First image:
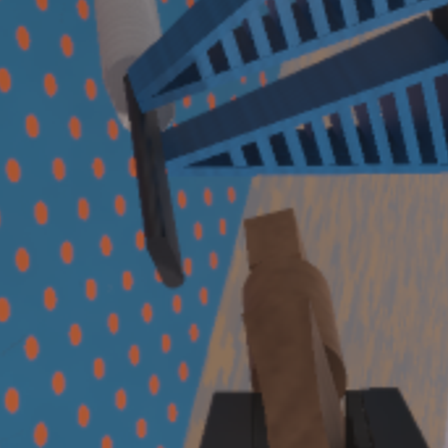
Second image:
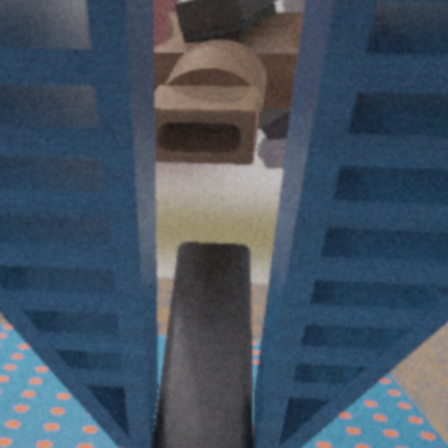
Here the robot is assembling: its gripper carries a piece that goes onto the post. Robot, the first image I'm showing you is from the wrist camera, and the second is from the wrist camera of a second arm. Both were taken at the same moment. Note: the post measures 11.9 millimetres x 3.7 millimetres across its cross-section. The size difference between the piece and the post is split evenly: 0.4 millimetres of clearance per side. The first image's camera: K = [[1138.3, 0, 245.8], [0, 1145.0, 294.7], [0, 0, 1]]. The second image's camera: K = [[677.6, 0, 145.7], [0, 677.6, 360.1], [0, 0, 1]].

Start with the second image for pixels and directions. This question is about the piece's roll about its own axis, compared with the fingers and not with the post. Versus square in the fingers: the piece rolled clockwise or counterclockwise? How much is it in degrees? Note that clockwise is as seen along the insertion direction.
counterclockwise, 13°
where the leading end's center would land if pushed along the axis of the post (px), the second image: (198, 144)

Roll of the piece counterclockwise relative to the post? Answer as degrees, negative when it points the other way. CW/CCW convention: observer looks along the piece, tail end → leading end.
-2
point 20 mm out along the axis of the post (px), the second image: (217, 193)
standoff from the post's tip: 2.3 mm

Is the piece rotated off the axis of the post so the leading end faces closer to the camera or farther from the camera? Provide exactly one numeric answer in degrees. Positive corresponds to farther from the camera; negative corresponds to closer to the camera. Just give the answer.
-3

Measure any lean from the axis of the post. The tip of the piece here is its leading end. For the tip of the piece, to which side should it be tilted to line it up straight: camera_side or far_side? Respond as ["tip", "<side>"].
["tip", "far_side"]
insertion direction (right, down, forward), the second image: [-0.11, 0.66, -0.74]
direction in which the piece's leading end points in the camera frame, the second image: [-0.18, 0.61, -0.77]
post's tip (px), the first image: (165, 262)
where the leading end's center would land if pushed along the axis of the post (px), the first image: (277, 242)
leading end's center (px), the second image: (199, 137)
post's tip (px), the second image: (213, 252)

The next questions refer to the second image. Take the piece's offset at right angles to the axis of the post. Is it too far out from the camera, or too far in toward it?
Too far in toward the camera, 18.0 mm.

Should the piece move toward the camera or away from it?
away

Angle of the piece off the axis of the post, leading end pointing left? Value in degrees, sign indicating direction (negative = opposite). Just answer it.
5

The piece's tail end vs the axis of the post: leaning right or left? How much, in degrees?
right, 5°
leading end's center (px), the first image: (279, 251)
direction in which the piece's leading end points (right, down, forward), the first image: [-0.07, -0.64, 0.76]
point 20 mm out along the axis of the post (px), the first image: (179, 351)
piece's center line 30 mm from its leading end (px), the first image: (299, 383)
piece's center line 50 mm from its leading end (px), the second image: (229, 51)
